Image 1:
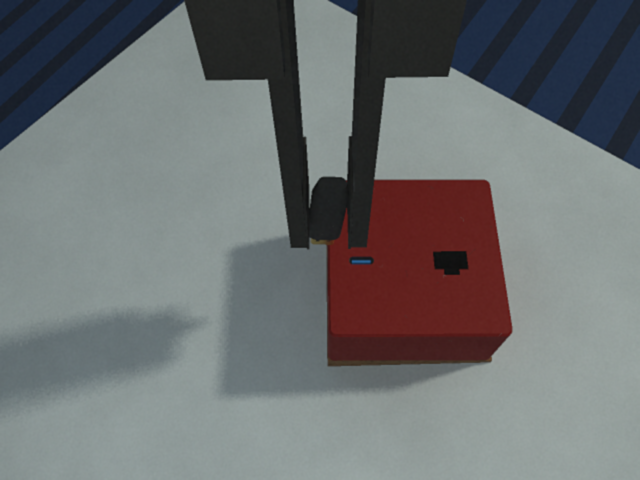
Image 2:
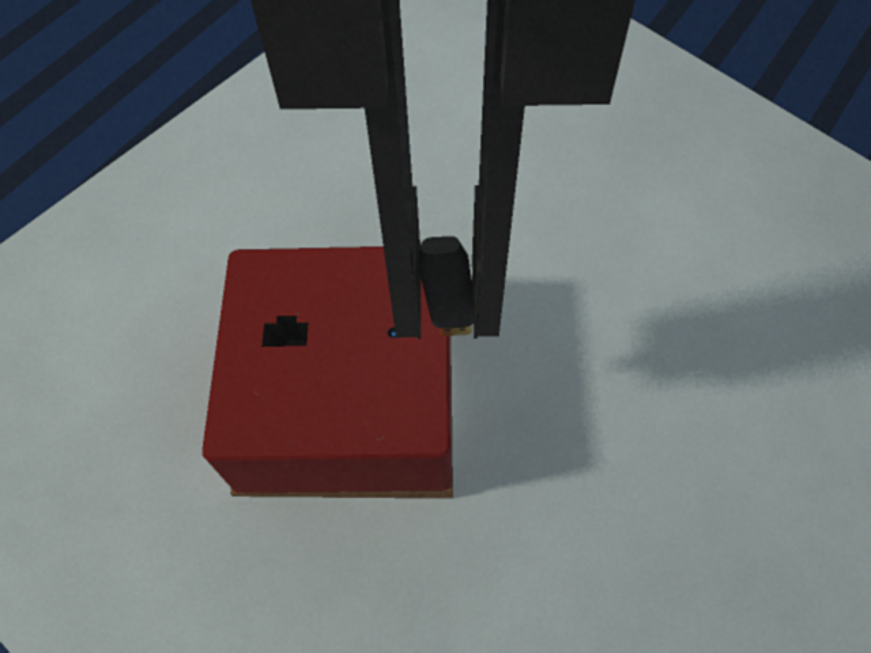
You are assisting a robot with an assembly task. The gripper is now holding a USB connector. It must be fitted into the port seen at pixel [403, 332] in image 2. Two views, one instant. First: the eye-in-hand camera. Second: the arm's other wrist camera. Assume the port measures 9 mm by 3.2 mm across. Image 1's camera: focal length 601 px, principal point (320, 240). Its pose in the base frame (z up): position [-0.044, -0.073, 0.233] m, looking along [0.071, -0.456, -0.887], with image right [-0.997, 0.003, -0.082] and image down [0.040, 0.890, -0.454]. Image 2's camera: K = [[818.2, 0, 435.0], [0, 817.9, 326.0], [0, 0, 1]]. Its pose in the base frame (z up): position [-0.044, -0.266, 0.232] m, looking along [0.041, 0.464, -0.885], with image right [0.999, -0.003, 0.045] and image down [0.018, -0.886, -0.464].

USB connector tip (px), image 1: (322, 241)
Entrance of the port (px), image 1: (361, 260)
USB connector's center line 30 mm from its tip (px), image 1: (329, 199)
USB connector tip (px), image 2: (456, 331)
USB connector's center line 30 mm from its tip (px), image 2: (444, 268)
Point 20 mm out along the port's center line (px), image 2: (398, 295)
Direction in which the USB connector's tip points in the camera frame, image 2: [0.11, 0.48, 0.87]
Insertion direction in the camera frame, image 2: [0.04, 0.46, 0.89]
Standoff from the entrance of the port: 7.3 mm
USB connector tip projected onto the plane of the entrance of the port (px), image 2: (456, 344)
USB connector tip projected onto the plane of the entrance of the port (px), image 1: (322, 250)
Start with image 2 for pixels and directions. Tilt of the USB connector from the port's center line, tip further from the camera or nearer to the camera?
Nearer
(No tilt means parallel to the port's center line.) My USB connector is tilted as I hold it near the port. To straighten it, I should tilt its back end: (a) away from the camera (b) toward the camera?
b
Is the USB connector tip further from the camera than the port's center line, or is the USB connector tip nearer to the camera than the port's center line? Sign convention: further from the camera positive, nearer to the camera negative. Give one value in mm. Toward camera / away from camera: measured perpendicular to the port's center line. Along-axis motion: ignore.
-5.1
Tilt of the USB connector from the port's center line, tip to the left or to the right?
Right
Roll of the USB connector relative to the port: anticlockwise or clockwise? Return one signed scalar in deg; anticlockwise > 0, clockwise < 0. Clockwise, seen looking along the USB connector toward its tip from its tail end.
0
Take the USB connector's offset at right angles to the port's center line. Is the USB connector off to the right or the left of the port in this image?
The right
